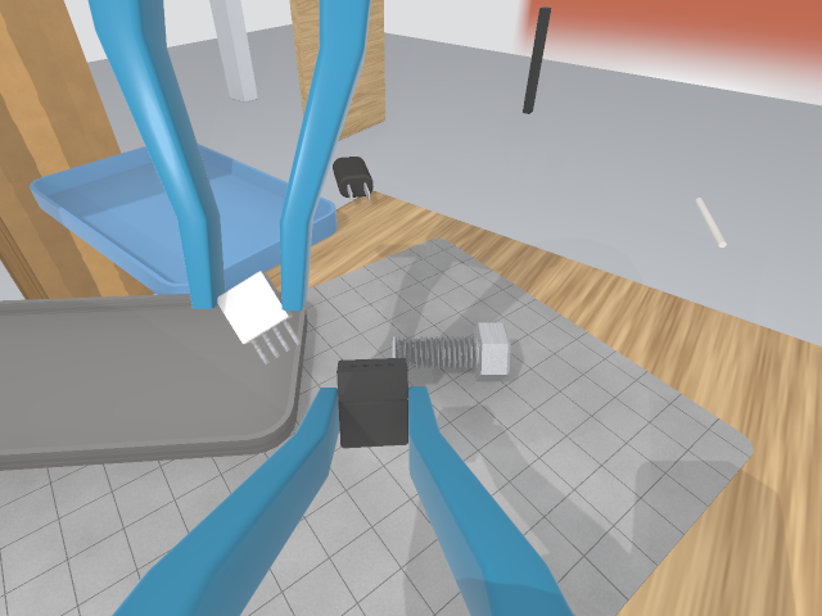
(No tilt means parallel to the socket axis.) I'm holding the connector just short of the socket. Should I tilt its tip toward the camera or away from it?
Away from the camera.
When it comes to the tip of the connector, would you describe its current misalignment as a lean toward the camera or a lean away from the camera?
Toward
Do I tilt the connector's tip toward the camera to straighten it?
No.
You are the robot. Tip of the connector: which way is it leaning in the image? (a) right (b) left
a
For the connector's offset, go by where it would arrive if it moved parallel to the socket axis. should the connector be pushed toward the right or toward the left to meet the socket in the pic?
toward the right
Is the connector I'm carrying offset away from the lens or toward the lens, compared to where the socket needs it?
It's offset away from the lens.
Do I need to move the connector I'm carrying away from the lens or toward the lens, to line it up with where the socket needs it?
I need to move it toward the lens.
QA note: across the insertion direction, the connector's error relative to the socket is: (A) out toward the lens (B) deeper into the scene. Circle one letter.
B
